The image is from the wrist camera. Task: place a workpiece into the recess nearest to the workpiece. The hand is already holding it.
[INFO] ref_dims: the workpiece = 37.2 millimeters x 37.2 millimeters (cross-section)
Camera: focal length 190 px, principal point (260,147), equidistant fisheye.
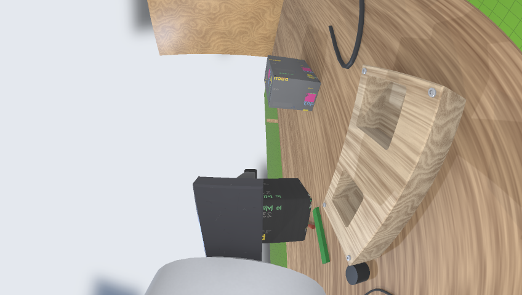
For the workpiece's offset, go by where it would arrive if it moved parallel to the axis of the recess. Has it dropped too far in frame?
Yes
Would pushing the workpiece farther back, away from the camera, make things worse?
No
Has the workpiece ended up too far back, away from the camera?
No
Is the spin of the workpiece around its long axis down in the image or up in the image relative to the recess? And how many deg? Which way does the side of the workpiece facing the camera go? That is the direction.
Up, 14°
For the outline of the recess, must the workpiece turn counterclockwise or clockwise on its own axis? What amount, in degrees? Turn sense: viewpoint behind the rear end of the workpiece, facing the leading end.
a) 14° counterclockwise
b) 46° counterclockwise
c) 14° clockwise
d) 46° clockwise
c
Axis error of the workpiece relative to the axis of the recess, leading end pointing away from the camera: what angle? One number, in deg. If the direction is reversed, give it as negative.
-2
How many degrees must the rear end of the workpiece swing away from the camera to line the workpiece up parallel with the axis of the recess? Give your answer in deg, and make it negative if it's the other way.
-2
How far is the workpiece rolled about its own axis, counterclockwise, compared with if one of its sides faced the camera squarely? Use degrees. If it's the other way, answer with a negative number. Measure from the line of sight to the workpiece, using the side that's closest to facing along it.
-33
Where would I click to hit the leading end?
(301,208)
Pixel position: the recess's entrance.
(345,198)
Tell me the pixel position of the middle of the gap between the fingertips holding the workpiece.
(251,201)
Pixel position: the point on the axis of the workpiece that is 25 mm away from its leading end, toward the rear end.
(268,209)
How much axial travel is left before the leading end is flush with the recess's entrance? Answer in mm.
42.9 mm
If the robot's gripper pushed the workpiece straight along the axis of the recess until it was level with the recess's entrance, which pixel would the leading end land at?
(348,204)
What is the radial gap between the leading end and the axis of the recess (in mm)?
7.0 mm
